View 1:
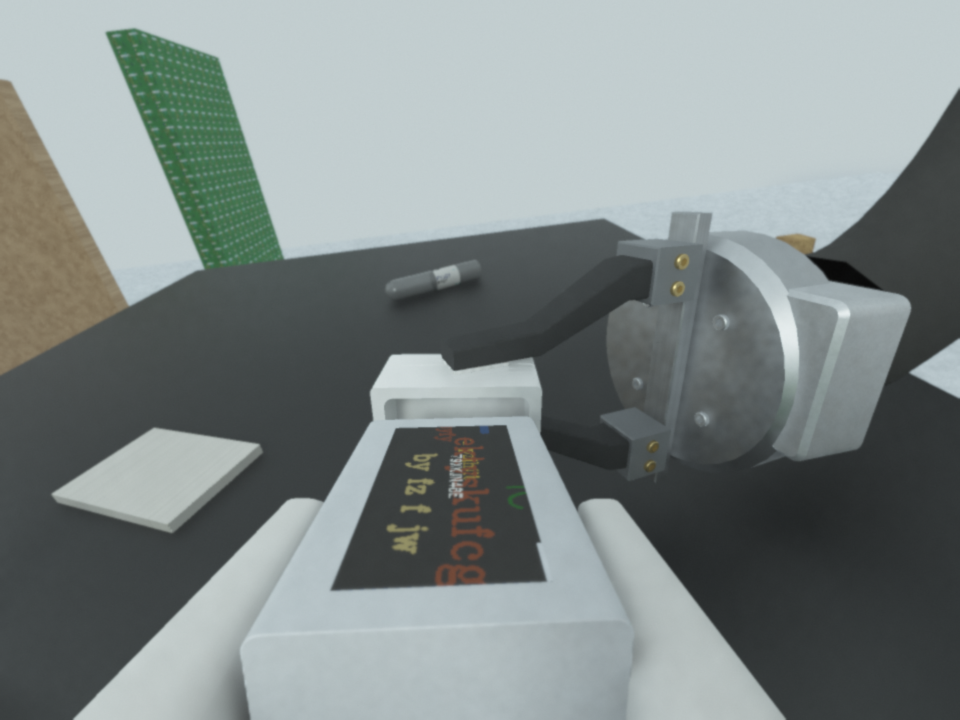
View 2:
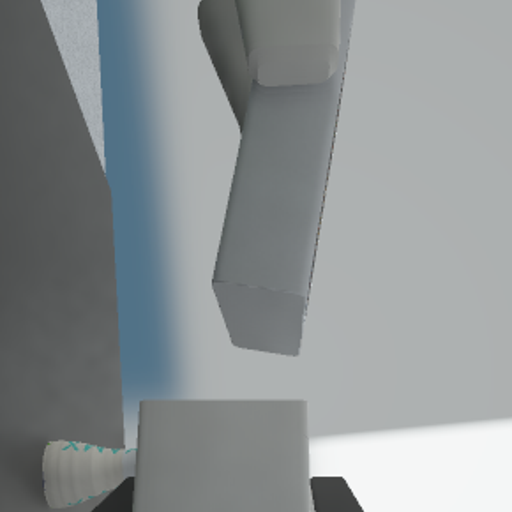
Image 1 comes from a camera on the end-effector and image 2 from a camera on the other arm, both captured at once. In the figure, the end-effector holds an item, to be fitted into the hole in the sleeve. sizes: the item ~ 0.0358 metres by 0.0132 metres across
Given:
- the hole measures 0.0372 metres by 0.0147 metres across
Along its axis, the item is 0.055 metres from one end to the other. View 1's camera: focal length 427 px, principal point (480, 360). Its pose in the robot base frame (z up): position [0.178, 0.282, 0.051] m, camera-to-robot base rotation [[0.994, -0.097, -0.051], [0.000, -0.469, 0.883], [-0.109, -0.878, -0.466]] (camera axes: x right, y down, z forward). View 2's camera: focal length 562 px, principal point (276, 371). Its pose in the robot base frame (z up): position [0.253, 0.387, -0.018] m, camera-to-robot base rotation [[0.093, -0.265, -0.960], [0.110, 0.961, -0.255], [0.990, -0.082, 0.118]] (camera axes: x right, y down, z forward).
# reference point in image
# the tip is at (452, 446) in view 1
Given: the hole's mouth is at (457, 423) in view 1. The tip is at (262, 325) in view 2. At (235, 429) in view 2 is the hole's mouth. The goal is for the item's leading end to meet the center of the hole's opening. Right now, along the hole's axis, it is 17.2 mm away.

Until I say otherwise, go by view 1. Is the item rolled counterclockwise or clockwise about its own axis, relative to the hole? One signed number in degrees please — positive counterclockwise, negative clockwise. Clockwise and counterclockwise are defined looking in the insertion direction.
0

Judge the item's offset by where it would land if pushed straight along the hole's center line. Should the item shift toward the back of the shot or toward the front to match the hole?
Toward the back

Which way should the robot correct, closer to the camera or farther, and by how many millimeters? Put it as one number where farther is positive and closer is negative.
+4.1 mm

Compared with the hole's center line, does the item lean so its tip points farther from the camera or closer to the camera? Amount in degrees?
10° farther

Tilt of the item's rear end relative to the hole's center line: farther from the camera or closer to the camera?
Closer

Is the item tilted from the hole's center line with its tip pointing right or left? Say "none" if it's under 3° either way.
none

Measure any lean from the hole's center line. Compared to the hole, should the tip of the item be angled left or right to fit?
Right.

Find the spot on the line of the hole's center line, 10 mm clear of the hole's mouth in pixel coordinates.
(454, 444)

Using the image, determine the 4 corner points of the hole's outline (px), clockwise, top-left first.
(382, 398), (529, 397), (528, 446), (388, 447)

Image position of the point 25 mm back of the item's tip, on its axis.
(449, 509)

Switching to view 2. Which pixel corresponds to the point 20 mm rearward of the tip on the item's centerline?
(282, 215)

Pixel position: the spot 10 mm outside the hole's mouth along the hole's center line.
(237, 368)

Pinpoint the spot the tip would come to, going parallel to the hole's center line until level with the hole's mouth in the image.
(261, 429)

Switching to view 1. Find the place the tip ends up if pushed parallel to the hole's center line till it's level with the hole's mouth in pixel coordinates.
(457, 409)

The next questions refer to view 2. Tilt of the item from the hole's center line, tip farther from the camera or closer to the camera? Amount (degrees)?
4° farther

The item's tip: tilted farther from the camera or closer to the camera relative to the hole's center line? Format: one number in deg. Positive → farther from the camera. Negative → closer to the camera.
4
